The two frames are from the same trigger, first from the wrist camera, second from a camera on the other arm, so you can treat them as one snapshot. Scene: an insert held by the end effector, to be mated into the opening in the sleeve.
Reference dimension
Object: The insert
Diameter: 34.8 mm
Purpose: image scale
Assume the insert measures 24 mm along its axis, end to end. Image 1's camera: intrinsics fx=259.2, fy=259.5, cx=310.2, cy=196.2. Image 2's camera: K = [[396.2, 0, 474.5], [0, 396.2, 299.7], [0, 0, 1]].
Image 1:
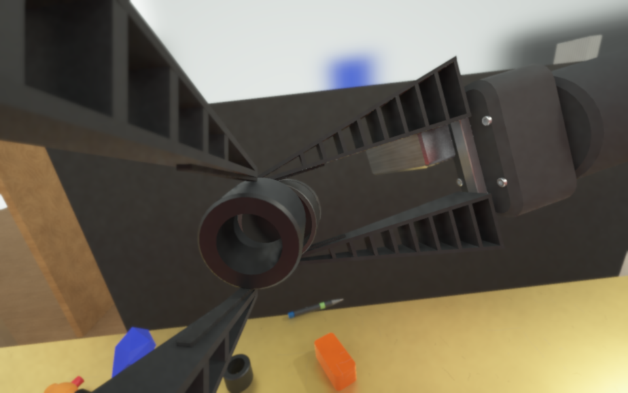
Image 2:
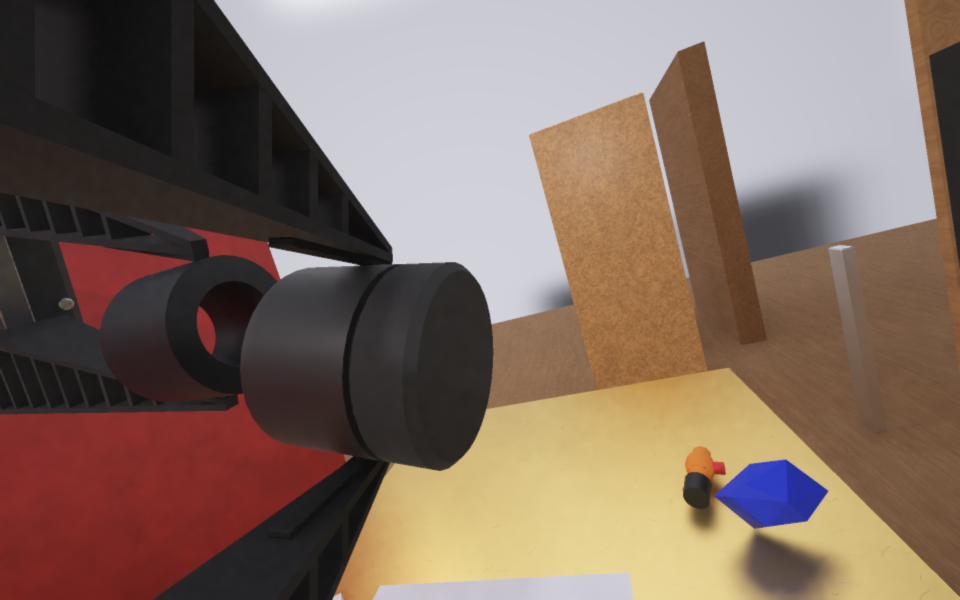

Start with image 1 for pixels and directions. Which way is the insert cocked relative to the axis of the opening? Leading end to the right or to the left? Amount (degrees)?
4° left

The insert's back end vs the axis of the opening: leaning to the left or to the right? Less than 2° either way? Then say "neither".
right
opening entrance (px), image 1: (276, 223)
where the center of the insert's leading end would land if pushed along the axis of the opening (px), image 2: (310, 325)
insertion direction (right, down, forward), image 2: [0.93, 0.00, -0.36]
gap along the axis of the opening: 22.6 mm
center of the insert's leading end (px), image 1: (263, 219)
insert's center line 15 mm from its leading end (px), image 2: (199, 331)
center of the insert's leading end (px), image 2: (240, 323)
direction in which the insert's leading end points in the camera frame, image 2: [0.93, -0.17, -0.34]
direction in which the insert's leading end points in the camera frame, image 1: [0.03, -0.28, 0.96]

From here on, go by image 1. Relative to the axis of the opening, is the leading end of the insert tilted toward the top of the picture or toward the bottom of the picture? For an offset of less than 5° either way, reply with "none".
up

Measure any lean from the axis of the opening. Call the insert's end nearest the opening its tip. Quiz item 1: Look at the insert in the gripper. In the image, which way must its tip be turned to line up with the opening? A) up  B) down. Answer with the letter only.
B
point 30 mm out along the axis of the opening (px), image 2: (228, 348)
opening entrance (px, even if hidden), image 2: (318, 354)
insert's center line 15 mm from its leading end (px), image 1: (255, 234)
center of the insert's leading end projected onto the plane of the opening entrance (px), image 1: (276, 209)

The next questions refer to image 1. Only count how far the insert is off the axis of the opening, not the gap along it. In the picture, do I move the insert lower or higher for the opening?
Move it lower in the picture.

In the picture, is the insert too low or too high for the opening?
It's too high in the picture.
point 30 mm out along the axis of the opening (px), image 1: (258, 241)
